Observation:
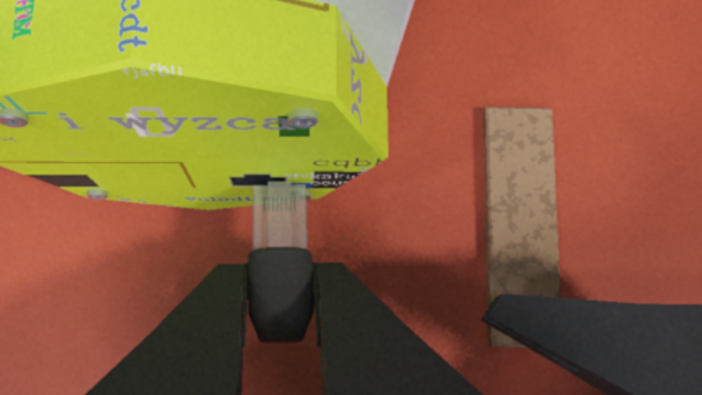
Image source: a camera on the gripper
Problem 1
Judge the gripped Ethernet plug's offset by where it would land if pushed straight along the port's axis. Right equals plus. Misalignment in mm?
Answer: 5 mm
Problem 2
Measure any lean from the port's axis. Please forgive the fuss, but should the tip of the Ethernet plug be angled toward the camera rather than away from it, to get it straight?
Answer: Yes
